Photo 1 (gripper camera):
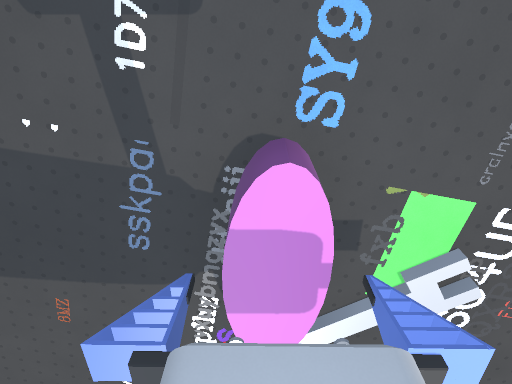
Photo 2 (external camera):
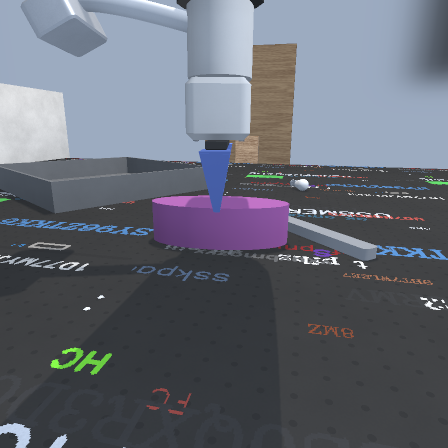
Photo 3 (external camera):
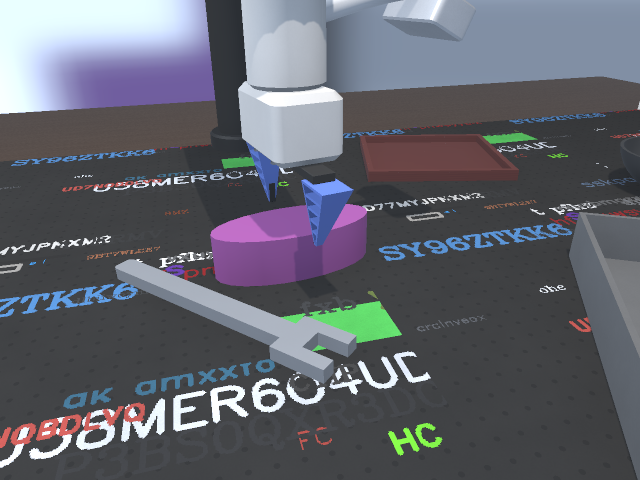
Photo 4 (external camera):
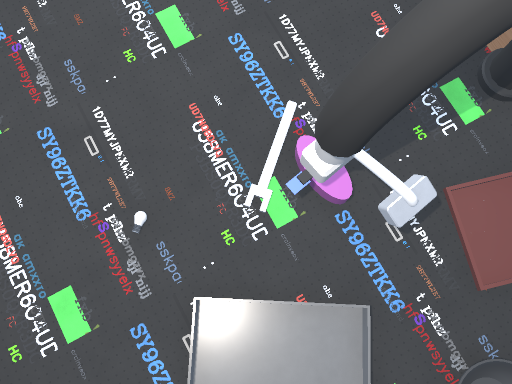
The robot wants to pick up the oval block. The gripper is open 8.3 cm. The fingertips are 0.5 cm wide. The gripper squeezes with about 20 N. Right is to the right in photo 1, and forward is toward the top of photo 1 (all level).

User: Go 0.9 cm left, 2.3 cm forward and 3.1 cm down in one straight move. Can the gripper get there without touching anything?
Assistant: Yes.
